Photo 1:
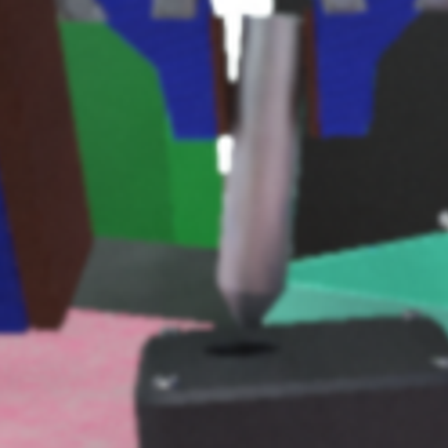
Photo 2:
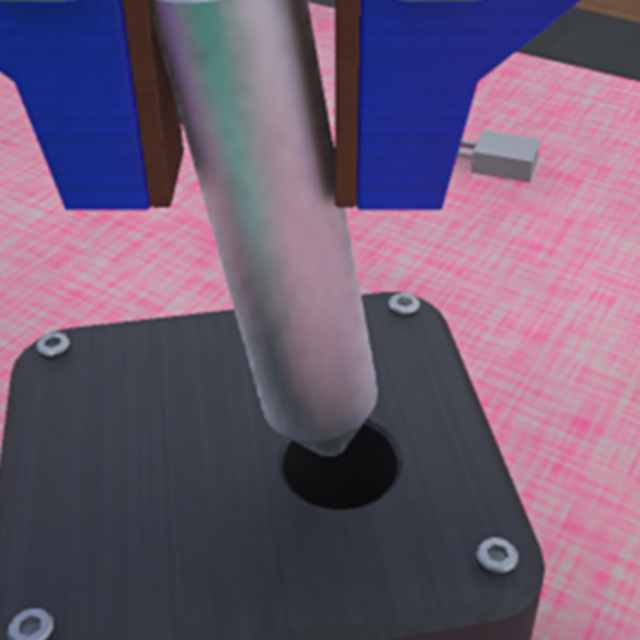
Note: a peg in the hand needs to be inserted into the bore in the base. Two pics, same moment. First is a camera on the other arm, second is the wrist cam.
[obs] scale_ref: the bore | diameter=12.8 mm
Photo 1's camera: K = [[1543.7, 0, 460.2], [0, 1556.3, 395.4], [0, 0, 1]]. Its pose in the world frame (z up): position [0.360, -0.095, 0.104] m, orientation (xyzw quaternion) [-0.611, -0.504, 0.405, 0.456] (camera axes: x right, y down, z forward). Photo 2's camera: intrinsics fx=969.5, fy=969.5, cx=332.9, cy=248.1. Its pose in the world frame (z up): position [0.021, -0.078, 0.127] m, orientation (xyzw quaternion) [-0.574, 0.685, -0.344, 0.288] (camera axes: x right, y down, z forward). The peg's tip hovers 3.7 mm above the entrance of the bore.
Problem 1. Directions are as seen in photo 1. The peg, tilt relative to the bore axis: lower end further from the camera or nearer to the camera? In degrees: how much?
Further, 2°

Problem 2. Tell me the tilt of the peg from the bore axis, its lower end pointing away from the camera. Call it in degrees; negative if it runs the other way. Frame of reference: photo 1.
2

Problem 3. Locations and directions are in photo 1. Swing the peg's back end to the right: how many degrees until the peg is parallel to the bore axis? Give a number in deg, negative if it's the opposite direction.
-9

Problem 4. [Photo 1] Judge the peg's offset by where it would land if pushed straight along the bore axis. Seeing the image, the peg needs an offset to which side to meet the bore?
The left

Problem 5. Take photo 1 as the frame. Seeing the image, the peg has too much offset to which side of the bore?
The right
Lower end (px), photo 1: (248, 325)
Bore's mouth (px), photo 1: (243, 347)
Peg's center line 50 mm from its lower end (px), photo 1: (274, 34)
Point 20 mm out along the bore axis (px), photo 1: (235, 234)
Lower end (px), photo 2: (330, 443)
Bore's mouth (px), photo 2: (340, 459)
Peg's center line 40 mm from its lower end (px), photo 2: (256, 120)
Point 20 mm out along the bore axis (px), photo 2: (341, 323)
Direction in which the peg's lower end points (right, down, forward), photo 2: [0.15, 0.79, 0.59]
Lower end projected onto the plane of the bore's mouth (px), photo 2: (330, 466)
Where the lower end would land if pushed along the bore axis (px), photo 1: (250, 346)
